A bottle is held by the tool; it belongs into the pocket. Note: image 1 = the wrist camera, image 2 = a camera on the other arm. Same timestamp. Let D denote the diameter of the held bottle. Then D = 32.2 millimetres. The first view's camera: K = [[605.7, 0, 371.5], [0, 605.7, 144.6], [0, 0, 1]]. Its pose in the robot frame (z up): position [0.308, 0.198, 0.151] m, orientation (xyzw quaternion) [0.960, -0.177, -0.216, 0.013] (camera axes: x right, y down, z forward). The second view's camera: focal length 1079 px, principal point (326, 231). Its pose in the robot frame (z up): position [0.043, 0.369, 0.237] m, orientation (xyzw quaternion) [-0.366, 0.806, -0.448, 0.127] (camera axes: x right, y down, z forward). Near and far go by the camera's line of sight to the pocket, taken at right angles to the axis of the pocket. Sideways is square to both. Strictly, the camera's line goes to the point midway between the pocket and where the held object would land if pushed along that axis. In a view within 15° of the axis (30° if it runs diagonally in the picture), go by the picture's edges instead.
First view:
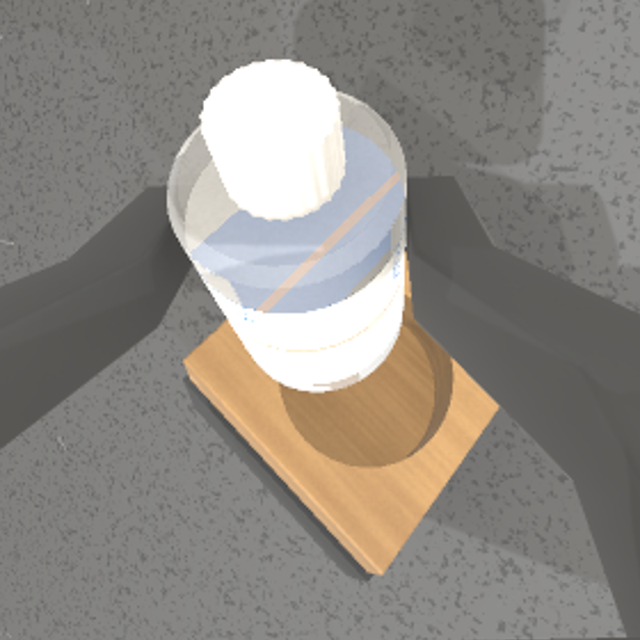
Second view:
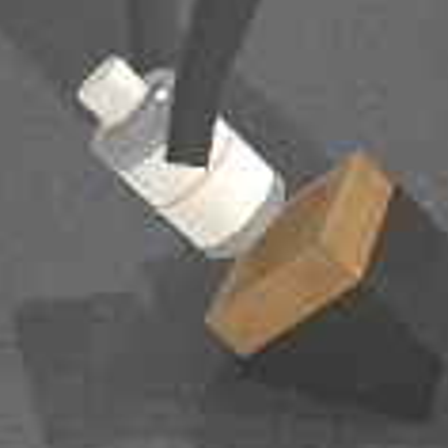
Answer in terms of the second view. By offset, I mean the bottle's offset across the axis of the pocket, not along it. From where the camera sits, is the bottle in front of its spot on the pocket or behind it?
in front
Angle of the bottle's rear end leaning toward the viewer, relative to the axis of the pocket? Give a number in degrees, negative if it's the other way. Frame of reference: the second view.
+11.1
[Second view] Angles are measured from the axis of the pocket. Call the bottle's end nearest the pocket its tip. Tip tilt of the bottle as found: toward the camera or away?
As found, the tip is tilted 11.1° away from the camera.
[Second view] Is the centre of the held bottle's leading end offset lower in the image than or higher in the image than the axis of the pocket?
lower
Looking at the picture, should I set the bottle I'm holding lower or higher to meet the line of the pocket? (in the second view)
higher
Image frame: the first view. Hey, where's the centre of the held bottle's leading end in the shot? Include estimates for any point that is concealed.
(323, 310)
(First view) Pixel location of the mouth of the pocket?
(367, 368)
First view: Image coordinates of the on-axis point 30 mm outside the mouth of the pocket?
(394, 326)
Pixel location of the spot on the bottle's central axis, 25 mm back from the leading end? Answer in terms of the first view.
(308, 257)
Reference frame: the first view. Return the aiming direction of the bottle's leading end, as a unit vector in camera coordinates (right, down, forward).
[0.03, 0.59, 0.81]
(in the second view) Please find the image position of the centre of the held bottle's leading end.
(250, 222)
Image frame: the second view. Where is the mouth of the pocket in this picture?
(285, 228)
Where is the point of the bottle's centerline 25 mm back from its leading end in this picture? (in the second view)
(193, 168)
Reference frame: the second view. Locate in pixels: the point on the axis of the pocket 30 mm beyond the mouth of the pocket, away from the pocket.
(220, 162)
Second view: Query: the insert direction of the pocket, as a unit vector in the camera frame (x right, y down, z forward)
[0.68, 0.69, 0.26]
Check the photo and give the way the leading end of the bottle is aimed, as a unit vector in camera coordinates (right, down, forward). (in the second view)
[0.64, 0.63, 0.44]
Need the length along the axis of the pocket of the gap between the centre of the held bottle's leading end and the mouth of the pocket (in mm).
12 mm
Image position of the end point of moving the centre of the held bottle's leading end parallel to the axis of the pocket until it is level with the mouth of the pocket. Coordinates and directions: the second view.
(277, 249)
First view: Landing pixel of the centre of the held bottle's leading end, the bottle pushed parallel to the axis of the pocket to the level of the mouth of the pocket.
(317, 328)
